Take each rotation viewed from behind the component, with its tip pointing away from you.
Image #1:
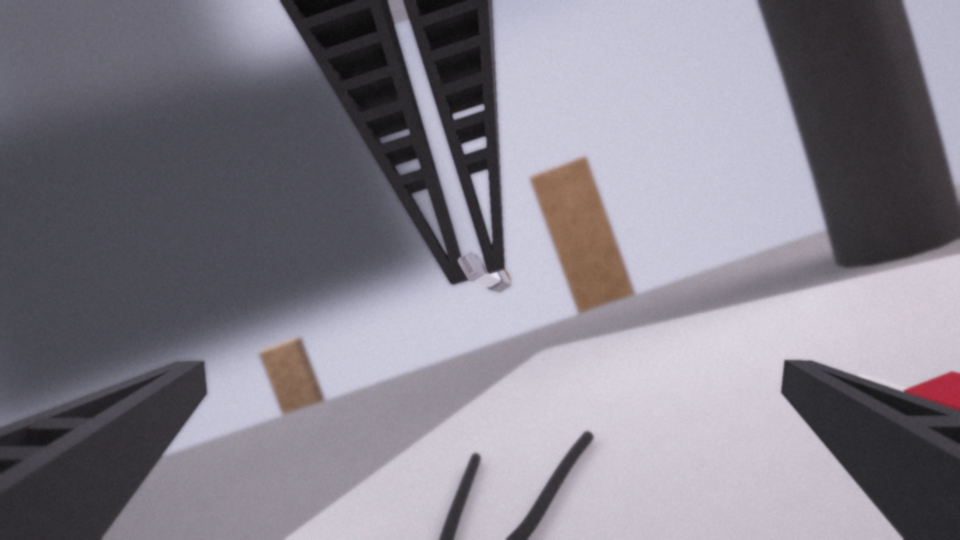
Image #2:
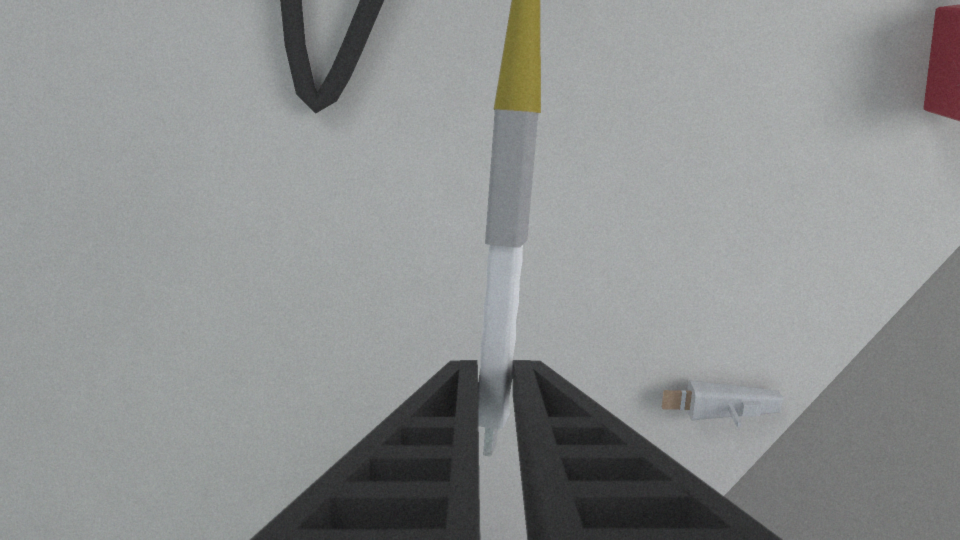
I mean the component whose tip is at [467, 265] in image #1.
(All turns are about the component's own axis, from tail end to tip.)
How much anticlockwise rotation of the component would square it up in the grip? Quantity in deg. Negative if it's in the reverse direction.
+13
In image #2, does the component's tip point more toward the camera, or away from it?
Away
